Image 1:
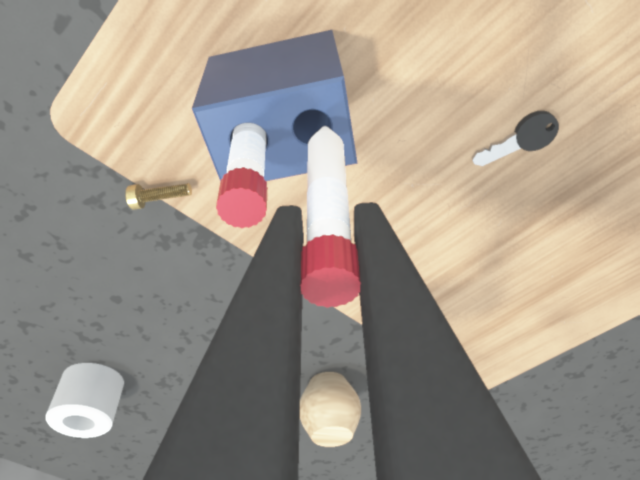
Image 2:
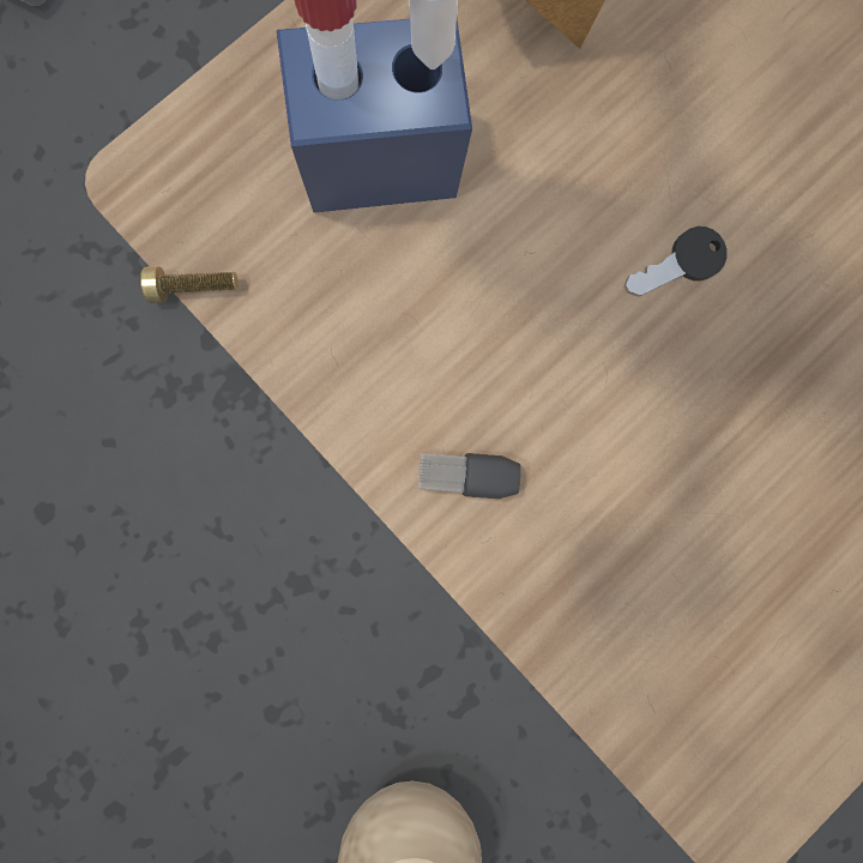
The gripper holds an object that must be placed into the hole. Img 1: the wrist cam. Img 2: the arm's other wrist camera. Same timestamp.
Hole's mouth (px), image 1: (312, 128)
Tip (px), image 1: (325, 130)
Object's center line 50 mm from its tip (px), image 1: (328, 235)
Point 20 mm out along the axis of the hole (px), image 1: (315, 160)
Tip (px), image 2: (432, 64)
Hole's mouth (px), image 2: (417, 68)
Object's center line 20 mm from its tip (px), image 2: (433, 15)
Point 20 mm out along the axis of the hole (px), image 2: (420, 16)
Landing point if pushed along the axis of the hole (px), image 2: (432, 69)
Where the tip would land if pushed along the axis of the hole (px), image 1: (324, 127)

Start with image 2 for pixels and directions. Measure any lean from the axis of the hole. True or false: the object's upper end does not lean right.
true

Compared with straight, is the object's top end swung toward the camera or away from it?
The top end is swung toward the camera.

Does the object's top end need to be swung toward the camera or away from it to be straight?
The top end needs to be swung away from the camera.
